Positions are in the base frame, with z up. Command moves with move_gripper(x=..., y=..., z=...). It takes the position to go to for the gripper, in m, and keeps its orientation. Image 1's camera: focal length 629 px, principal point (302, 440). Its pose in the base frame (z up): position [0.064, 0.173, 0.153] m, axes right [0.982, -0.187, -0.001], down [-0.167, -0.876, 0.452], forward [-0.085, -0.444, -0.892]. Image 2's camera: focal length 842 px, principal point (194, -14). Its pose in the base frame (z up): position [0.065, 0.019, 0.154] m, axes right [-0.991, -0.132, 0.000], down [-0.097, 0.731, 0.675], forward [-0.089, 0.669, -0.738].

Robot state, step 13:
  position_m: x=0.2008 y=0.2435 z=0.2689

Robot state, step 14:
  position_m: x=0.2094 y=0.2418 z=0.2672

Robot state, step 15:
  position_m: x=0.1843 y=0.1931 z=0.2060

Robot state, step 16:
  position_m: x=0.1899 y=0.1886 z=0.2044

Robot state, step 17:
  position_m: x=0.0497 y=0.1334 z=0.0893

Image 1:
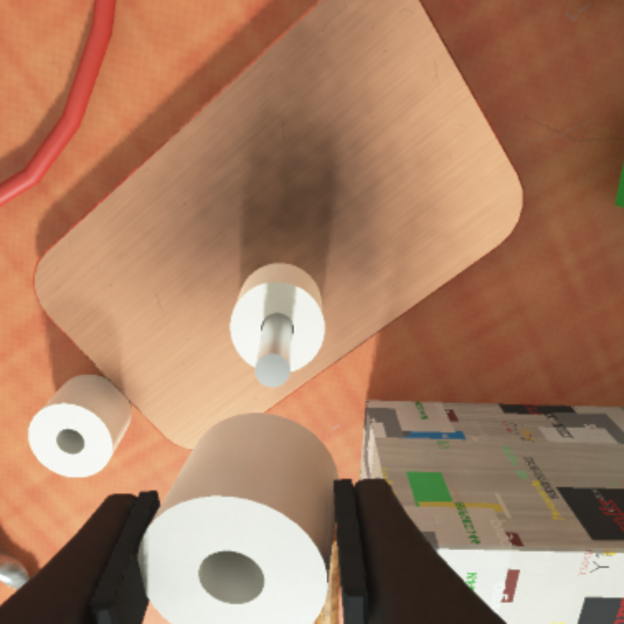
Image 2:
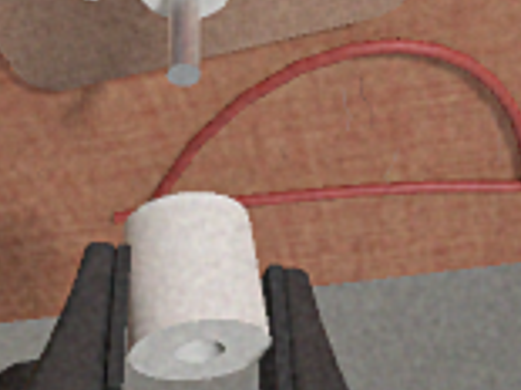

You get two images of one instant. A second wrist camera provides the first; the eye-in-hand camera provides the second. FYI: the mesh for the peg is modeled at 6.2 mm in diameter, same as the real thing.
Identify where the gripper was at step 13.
x=0.2008 y=0.2435 z=0.2689

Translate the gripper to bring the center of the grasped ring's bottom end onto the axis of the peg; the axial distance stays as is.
move_gripper(x=0.0500, y=0.1360, z=0.0893)
